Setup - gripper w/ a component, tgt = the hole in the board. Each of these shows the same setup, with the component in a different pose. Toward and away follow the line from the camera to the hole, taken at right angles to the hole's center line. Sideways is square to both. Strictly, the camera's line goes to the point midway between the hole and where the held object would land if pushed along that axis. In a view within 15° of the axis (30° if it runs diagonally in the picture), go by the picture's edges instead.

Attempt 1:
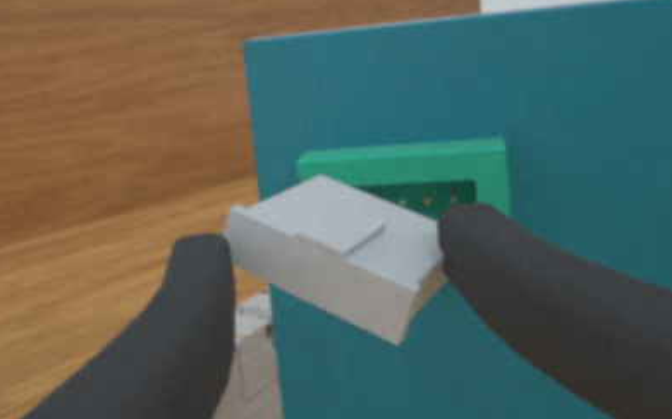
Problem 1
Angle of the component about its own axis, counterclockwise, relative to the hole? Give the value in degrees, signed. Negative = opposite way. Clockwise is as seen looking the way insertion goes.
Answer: -22
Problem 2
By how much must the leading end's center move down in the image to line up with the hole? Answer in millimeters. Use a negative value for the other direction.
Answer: 0.7
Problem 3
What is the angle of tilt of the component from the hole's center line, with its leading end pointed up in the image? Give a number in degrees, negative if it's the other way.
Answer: 2
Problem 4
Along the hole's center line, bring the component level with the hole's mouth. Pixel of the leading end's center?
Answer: (391, 199)
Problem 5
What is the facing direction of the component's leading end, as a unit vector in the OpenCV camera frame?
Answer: [0.50, -0.19, 0.85]
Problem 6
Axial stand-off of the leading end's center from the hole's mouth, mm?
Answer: Hard to tell from nearly end-on: roughly 11 to 25 mm. A side view would help.

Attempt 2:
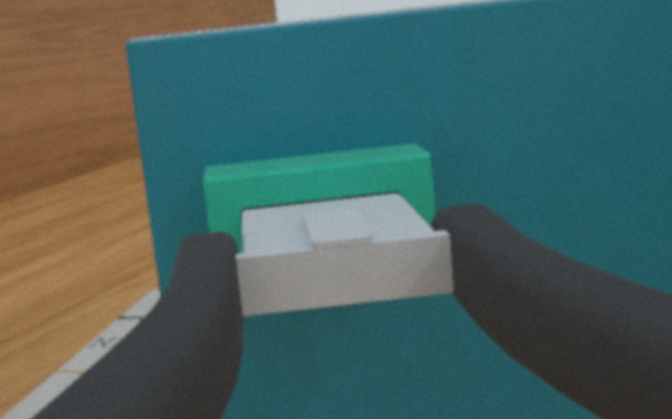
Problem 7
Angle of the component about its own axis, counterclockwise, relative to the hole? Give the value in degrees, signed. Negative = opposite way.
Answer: 0
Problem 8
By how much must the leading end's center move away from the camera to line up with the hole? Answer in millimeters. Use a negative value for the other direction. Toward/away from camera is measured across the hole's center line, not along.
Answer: 0.0
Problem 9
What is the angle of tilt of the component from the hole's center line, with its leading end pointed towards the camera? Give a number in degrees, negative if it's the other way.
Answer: 0
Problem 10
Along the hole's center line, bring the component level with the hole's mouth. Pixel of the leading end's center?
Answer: (322, 222)
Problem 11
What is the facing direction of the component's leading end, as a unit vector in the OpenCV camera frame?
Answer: [-0.03, -0.18, 0.98]
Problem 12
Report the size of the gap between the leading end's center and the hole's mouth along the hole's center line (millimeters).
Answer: 0.4

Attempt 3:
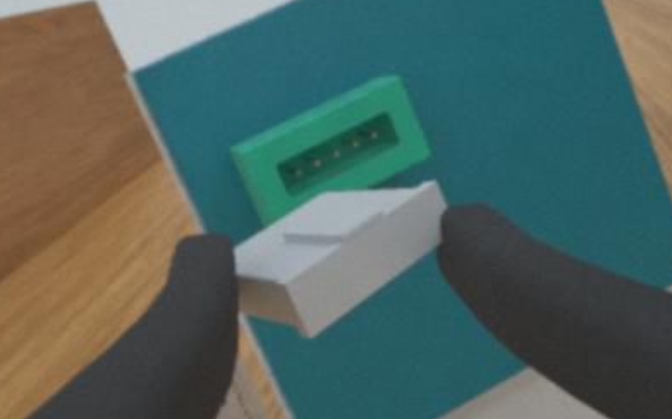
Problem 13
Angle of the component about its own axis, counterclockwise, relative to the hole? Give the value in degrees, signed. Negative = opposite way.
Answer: 1
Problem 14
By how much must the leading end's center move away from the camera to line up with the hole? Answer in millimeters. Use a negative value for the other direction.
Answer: 13.8
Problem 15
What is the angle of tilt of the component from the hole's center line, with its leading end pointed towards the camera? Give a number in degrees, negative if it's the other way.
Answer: 12
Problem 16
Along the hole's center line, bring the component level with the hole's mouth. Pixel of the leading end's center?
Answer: (236, 219)
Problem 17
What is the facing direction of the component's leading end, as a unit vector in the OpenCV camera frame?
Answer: [-0.48, 0.06, 0.88]
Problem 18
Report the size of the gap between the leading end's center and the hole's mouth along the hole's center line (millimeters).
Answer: 28.9
